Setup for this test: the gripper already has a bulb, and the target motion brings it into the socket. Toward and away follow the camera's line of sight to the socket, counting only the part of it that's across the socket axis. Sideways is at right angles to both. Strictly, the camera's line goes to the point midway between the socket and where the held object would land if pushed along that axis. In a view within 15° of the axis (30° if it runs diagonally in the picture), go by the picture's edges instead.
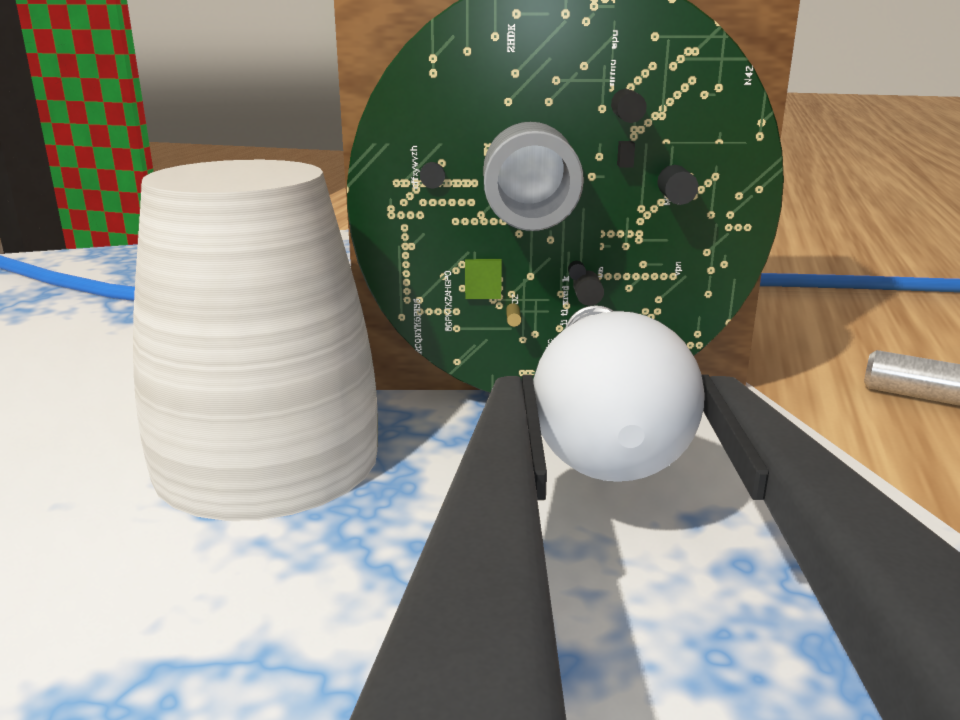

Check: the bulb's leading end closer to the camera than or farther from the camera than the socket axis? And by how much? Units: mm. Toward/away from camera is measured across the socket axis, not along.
36.5 mm farther
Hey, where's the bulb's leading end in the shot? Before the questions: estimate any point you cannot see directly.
(594, 333)
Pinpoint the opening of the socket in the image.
(533, 182)
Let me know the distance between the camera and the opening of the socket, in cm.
17.7 cm
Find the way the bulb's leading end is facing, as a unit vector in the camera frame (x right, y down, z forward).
[0.00, -0.40, 0.92]
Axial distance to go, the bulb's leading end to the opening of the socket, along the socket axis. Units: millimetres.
Unclear from nearly end-on: probably 0 to 7 mm. A side view would settle it.
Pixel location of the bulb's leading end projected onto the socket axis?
(534, 183)
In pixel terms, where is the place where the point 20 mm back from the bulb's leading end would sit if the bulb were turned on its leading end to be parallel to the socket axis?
(607, 369)
